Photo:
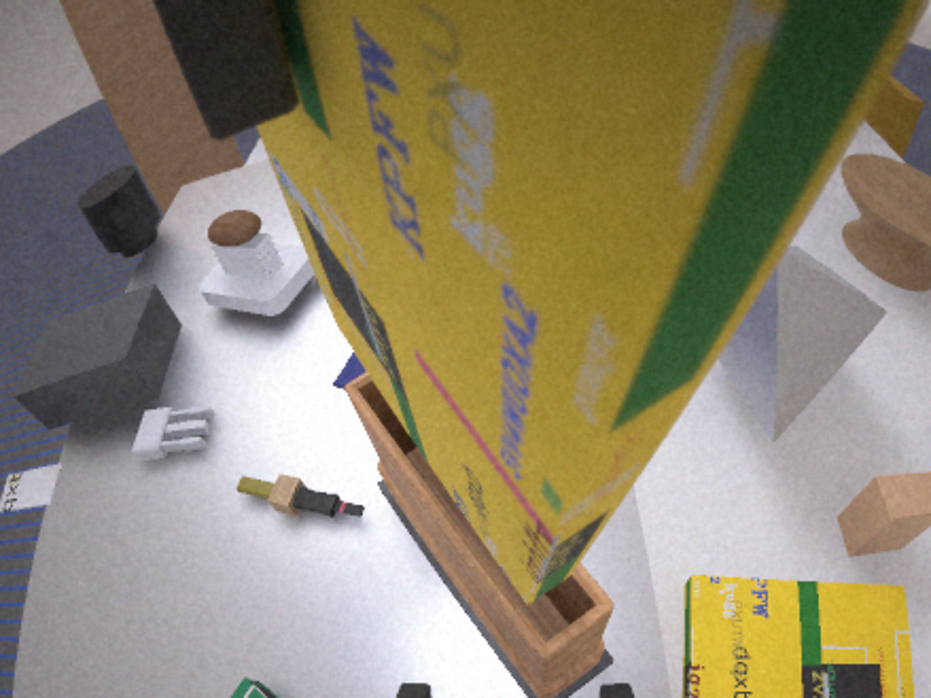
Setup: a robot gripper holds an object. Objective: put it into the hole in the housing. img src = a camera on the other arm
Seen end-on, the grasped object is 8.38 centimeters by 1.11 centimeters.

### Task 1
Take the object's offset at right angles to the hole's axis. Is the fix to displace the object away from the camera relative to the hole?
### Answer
No

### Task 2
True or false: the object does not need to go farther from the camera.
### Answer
True

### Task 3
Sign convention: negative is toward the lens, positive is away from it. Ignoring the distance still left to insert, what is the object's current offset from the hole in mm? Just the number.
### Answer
5.2

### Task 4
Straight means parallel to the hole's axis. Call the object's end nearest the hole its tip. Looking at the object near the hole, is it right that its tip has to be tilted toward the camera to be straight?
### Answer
Yes

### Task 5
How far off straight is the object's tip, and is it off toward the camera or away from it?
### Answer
11°, away from the camera

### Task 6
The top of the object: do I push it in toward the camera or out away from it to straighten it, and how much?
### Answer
Out away from the camera, 11 degrees

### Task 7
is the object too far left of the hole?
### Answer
yes

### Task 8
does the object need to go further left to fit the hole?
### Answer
no

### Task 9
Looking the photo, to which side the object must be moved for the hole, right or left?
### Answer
Right
